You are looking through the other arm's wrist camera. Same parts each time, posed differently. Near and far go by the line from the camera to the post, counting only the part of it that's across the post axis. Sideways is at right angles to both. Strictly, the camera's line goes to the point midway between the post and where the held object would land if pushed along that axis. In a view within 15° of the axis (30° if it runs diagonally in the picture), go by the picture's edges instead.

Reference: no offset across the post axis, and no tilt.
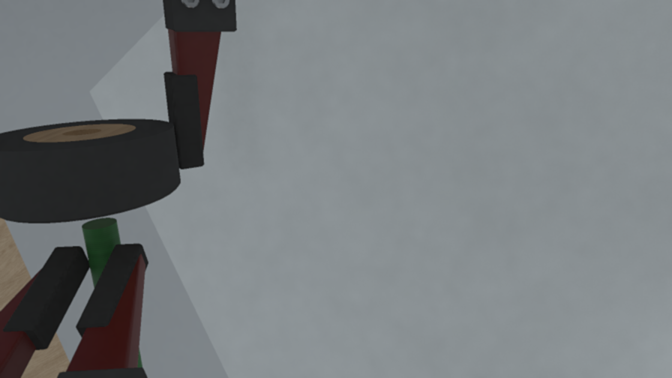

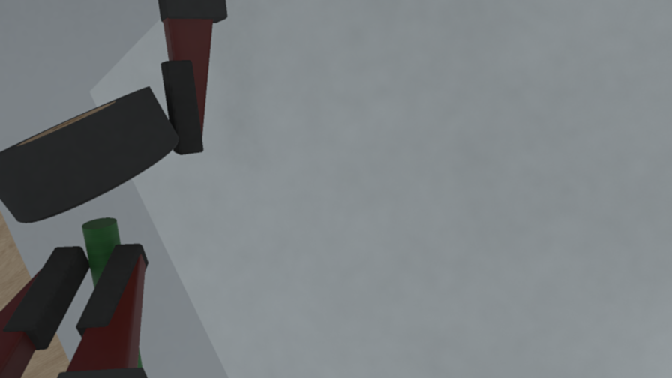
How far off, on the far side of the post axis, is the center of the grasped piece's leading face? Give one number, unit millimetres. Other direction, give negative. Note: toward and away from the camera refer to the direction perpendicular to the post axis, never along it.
2.3

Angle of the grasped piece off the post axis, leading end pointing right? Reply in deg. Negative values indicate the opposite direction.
21
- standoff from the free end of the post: 12.3 mm
